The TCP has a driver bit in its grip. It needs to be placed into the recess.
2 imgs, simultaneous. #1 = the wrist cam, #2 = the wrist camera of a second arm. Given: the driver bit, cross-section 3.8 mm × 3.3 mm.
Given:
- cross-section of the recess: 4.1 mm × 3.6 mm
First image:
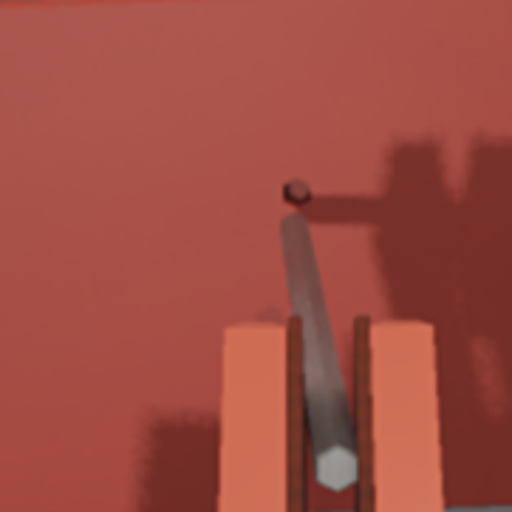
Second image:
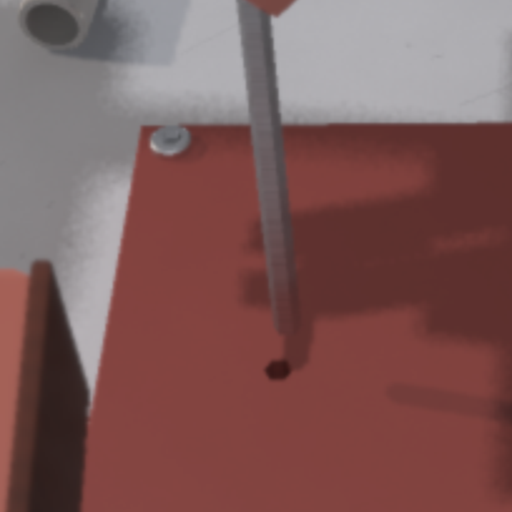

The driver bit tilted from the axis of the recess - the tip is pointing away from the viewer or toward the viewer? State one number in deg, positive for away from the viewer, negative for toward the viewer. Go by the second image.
-3
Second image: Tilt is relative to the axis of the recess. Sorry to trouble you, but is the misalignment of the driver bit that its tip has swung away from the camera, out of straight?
No
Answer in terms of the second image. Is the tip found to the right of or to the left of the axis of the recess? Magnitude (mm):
2 mm right
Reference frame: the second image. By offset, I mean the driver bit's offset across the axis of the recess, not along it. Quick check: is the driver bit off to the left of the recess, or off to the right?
It's off to the right.
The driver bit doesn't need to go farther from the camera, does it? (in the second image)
Yes, it does.
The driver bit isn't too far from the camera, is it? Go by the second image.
No, it isn't.
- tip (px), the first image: (293, 226)
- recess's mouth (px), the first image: (296, 193)
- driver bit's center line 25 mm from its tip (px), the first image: (303, 282)
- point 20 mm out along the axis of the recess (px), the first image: (293, 231)
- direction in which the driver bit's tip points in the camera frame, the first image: [-0.06, -0.29, 0.96]
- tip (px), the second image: (287, 327)
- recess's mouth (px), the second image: (278, 369)
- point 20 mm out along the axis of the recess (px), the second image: (265, 271)
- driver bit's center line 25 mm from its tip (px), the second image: (272, 187)
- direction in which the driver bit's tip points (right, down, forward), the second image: [0.04, 0.73, 0.68]
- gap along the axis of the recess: 9 mm
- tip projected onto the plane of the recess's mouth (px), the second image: (293, 371)
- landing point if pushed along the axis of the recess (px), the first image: (294, 209)
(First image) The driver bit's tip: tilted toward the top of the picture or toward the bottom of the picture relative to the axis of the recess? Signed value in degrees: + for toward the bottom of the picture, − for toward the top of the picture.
0
